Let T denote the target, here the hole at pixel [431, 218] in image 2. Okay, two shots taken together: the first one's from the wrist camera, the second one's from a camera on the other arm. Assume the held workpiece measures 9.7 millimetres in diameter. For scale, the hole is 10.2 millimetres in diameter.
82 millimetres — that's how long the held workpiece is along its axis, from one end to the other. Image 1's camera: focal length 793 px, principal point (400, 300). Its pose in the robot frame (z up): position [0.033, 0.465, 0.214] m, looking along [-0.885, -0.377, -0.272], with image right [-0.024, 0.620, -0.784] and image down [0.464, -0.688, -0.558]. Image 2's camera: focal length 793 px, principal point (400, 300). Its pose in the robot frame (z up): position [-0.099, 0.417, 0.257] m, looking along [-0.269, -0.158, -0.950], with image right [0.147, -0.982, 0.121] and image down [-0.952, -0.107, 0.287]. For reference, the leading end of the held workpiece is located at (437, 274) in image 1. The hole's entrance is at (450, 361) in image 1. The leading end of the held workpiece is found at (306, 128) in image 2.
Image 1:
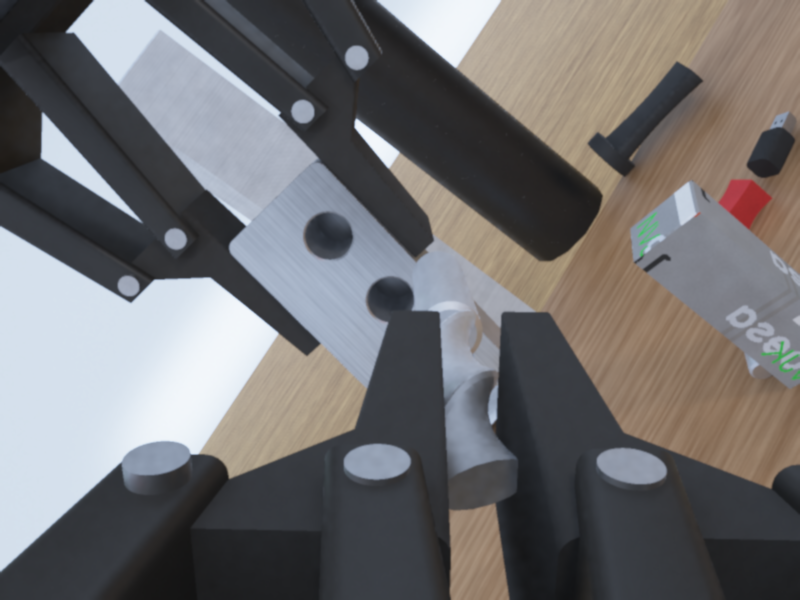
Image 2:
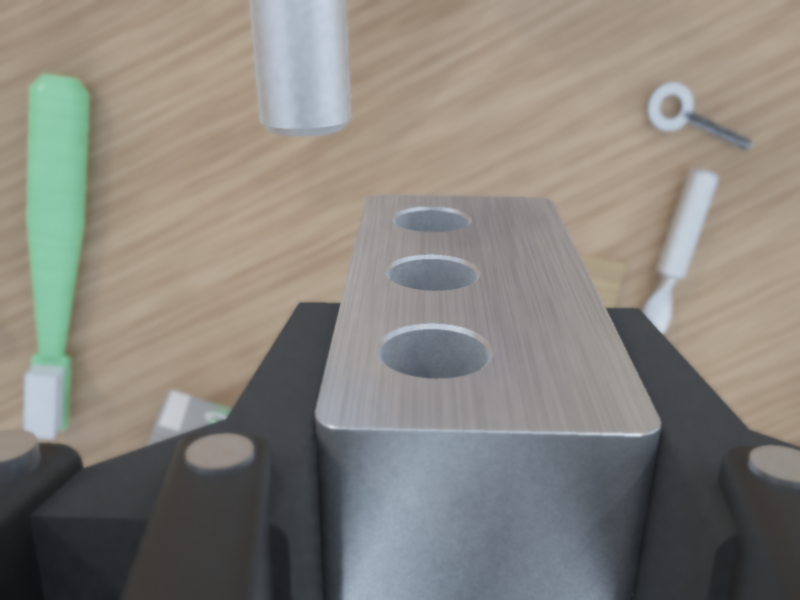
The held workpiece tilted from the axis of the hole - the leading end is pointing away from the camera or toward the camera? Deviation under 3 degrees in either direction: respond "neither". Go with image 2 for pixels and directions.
neither

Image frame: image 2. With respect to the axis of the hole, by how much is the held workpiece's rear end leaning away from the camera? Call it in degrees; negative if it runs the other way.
1.4

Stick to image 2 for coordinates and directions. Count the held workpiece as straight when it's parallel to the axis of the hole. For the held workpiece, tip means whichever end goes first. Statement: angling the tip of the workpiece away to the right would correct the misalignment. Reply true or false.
false

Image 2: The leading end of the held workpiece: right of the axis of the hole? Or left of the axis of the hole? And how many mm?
left, 15.0 mm

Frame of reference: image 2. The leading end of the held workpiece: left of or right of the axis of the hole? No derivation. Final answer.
left

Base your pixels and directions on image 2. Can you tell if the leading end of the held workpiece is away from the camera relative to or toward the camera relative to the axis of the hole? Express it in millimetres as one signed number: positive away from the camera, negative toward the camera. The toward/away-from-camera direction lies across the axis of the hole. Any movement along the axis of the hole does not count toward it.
-19.0

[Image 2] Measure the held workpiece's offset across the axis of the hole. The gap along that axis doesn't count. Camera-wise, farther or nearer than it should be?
Nearer
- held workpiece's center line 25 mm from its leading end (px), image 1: (445, 311)
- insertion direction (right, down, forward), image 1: [0.03, -0.27, 0.96]
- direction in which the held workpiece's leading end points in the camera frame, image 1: [-0.01, -0.27, 0.96]
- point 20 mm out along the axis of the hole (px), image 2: (435, 69)
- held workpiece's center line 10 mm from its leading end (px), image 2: (300, 30)
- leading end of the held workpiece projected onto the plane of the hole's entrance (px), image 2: (312, 271)
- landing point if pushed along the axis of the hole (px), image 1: (436, 255)

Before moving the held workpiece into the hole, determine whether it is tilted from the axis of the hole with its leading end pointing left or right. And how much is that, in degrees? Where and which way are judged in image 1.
left, 2.1 degrees

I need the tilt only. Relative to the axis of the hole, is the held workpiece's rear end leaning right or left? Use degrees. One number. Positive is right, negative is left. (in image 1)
2.1
